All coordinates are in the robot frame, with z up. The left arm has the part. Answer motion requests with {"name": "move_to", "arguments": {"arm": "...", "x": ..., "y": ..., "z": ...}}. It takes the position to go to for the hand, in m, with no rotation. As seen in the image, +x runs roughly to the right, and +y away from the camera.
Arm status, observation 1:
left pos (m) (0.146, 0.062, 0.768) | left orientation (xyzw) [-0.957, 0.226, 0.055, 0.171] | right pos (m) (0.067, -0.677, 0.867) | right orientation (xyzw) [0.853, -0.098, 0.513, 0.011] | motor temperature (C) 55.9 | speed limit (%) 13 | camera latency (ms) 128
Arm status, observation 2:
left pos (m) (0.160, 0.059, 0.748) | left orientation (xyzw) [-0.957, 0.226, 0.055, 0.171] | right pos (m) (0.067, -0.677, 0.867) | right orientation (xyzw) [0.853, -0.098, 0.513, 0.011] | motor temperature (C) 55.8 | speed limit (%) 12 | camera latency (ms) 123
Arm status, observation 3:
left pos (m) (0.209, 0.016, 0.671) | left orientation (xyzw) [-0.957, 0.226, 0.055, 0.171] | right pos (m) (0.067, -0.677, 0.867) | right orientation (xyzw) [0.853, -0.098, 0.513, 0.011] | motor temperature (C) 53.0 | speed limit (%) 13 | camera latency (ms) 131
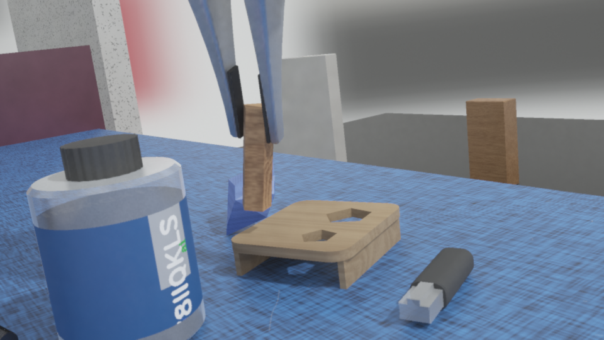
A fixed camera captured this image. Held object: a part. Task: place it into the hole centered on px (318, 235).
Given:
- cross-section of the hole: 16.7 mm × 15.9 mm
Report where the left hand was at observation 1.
(0.146, 0.062, 0.768)

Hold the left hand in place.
{"name": "move_to", "arguments": {"arm": "left", "x": 0.209, "y": 0.016, "z": 0.671}}
